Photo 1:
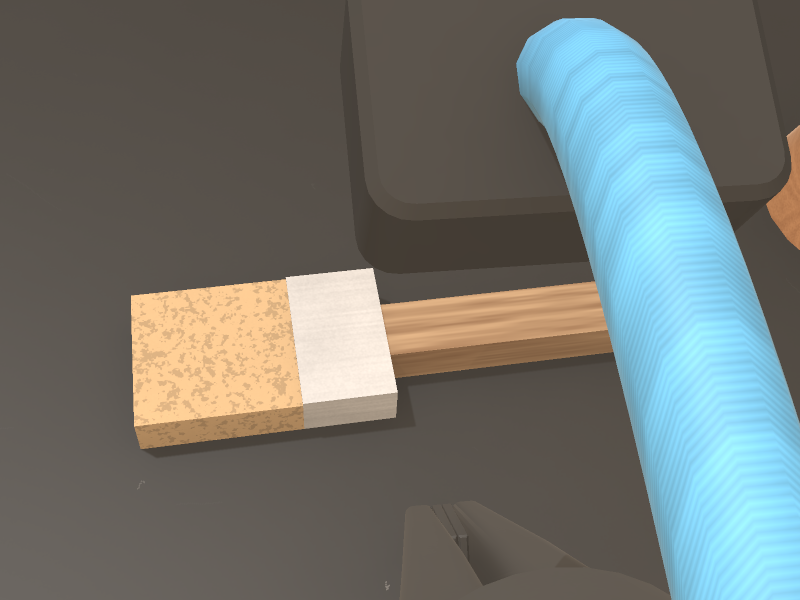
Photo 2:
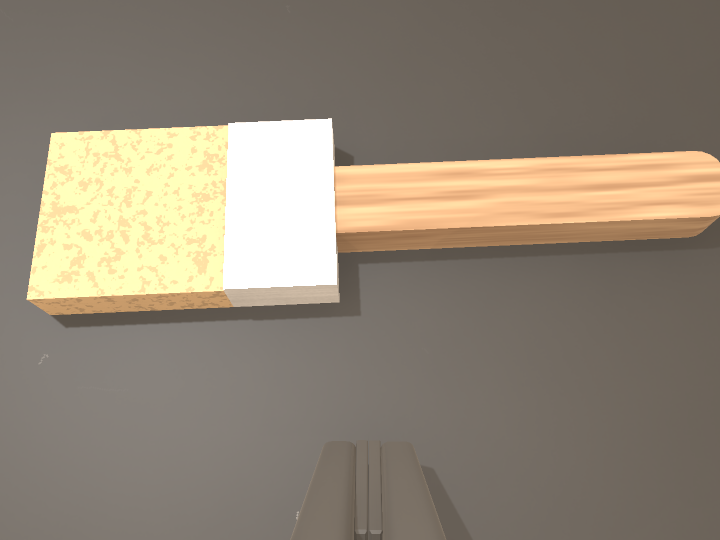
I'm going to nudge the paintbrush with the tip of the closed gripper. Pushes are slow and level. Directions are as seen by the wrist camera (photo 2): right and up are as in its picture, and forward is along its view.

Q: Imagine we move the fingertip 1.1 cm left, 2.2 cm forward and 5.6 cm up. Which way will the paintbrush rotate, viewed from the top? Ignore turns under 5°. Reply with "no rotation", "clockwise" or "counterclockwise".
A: no rotation
